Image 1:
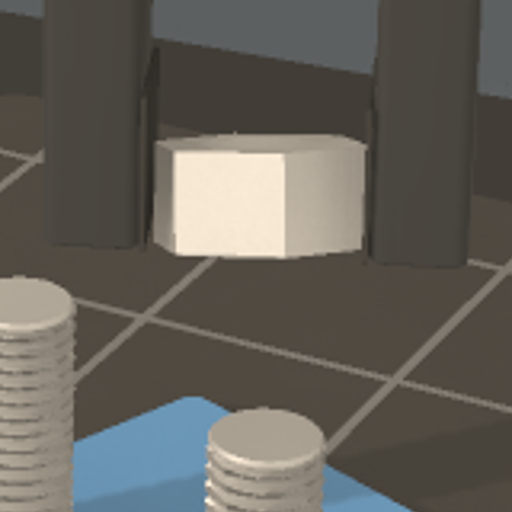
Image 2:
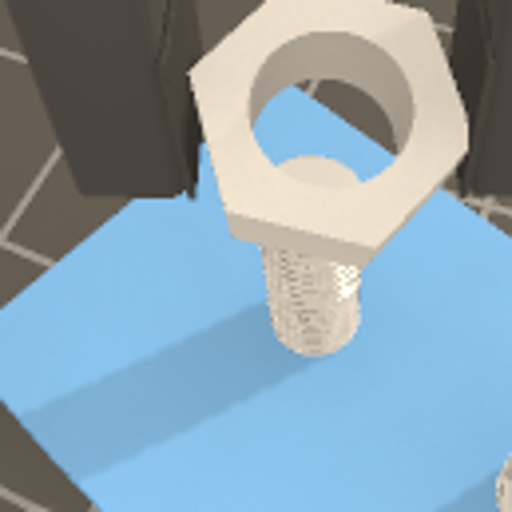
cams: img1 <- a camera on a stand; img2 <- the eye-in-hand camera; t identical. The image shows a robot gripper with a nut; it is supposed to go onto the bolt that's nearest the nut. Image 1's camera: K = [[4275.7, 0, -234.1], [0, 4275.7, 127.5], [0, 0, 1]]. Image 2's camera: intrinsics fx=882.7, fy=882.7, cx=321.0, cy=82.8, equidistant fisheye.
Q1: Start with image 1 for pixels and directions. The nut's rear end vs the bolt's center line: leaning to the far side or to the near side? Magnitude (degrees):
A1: 20 degrees to the far side
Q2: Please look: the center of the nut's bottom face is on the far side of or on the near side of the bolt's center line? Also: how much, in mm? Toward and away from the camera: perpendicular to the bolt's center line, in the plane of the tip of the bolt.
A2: 8.5 mm to the far side
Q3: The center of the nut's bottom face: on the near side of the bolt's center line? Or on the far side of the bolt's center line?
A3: far side
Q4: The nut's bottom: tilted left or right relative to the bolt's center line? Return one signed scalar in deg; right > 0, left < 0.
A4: 2
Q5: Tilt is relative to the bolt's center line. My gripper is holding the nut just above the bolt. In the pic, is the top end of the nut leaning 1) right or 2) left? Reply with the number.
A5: 2
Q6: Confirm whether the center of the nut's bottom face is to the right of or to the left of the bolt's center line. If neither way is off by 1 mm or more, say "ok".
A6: left
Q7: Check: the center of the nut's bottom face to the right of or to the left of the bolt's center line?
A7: left
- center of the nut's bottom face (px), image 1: [259, 245]
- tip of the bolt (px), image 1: [266, 434]
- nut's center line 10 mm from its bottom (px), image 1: [259, 170]
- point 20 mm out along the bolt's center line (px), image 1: [269, 300]
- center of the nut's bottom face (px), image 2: [324, 146]
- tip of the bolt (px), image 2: [310, 197]
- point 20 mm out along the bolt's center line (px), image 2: [307, 109]
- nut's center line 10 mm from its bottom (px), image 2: [329, 118]
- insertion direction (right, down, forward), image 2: [0.01, 0.65, 0.76]
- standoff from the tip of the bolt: 23.7 mm
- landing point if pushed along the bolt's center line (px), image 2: [325, 249]
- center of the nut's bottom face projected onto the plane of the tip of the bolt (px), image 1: [255, 403]
